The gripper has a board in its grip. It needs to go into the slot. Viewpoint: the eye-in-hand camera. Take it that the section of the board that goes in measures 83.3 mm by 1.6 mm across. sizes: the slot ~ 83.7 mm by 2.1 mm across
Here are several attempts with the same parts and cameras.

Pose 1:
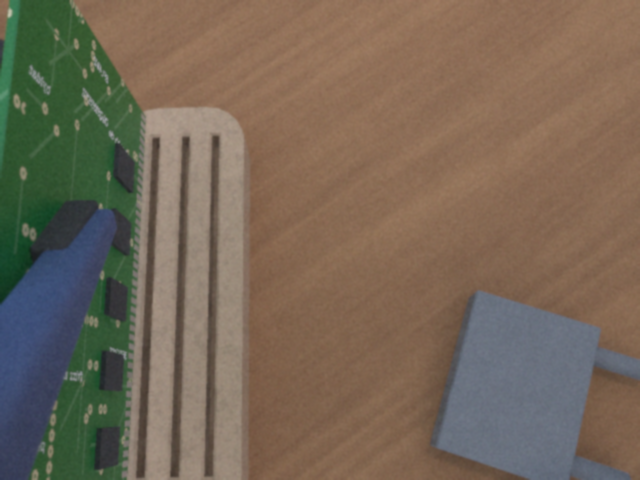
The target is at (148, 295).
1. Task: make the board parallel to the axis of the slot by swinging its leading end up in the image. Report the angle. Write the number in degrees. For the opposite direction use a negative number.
0

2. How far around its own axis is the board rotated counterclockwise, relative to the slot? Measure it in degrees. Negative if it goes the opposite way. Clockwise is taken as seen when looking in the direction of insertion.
0

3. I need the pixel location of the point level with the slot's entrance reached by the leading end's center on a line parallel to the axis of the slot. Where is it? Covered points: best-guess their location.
(148, 295)

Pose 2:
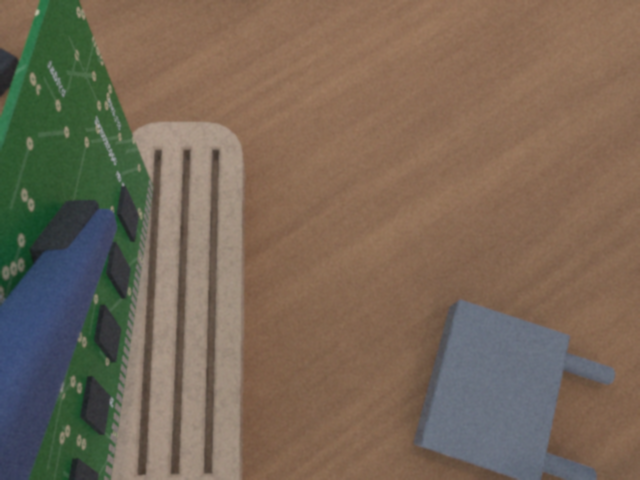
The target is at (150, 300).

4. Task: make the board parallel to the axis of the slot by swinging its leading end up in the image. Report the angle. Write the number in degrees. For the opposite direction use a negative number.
+17

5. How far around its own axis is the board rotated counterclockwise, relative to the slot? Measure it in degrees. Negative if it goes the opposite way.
0

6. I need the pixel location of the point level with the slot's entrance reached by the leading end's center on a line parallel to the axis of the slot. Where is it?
(148, 351)
